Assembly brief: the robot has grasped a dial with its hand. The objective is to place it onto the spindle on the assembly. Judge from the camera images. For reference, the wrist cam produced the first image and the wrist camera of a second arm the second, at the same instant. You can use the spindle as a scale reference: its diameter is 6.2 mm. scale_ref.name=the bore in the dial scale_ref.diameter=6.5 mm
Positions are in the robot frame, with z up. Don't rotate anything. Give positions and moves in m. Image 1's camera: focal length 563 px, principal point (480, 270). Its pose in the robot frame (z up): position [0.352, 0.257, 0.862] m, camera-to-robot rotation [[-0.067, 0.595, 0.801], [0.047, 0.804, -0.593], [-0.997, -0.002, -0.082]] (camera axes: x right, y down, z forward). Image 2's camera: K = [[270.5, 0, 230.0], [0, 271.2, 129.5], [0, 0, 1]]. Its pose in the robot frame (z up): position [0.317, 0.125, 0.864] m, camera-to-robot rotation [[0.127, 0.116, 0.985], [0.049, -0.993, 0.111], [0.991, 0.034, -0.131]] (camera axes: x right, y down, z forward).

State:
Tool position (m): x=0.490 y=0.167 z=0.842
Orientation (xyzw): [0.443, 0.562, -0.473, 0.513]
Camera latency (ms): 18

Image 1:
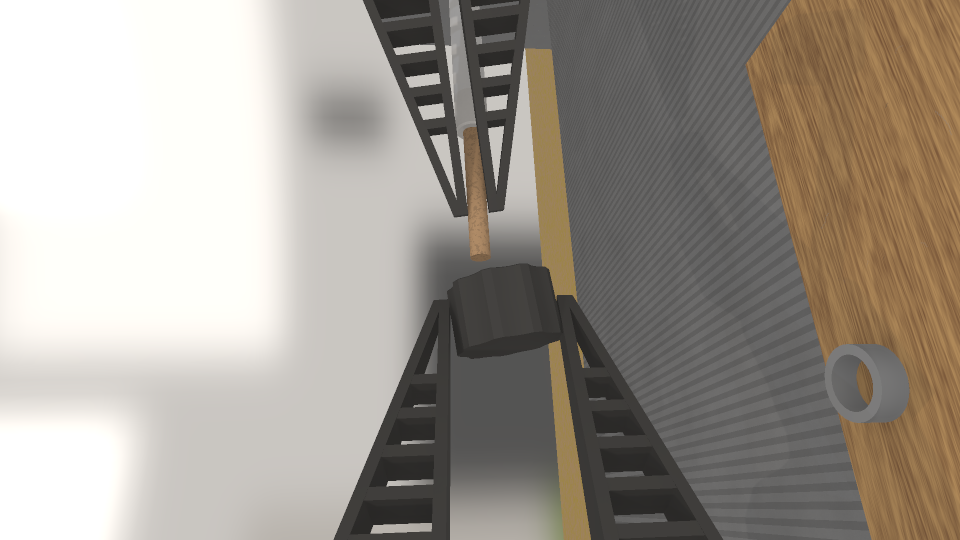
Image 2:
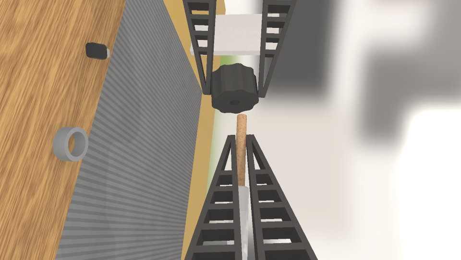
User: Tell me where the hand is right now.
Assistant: x=0.490 y=0.167 z=0.842
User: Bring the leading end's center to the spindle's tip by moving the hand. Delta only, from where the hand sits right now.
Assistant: x=0.000 y=-0.009 z=0.005
